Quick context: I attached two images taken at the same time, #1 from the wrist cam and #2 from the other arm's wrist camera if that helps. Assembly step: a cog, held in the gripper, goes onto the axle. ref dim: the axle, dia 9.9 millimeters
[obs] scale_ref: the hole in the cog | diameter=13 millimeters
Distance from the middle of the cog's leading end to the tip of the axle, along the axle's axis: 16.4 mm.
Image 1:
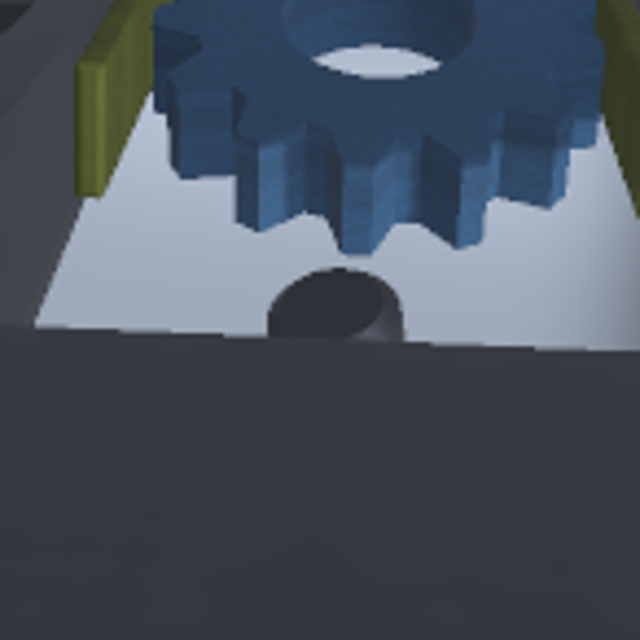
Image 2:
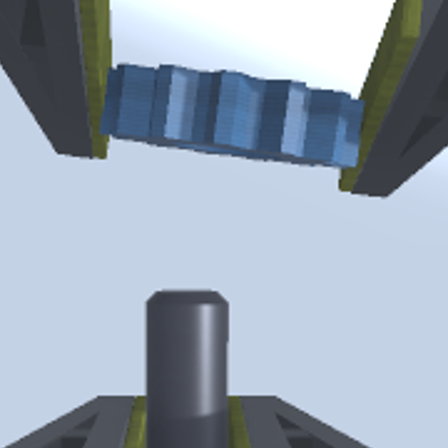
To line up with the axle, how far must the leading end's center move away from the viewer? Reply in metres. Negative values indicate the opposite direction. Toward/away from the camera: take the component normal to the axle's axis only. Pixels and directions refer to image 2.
-0.0021
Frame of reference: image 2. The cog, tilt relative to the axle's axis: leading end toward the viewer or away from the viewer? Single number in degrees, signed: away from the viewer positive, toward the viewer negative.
0.4
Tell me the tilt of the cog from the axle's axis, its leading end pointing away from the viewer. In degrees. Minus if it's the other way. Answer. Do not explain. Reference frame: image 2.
0.4
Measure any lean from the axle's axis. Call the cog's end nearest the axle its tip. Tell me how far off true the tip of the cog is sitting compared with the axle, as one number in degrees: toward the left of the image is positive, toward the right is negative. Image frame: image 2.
7.5°
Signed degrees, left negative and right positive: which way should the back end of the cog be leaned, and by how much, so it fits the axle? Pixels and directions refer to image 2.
-7.5°
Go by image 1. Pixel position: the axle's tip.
(332, 303)
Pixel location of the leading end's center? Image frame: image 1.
(376, 104)
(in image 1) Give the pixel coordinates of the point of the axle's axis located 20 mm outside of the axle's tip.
(299, 85)
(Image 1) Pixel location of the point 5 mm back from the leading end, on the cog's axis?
(378, 46)
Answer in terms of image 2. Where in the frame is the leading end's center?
(227, 151)
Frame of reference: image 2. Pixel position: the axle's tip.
(186, 291)
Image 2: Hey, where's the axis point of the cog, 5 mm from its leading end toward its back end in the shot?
(233, 107)
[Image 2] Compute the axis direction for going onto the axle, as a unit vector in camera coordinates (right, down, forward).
[0.00, 0.98, 0.18]
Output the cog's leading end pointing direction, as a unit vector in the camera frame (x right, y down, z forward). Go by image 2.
[-0.13, 0.97, 0.18]
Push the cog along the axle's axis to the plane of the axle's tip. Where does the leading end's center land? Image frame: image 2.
(226, 290)
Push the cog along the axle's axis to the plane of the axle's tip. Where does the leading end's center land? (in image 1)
(398, 280)
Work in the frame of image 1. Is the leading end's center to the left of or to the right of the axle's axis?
Right
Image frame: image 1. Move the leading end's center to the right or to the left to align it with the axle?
Left
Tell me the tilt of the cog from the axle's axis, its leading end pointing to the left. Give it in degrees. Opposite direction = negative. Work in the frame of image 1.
7.4
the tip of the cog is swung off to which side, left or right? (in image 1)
left
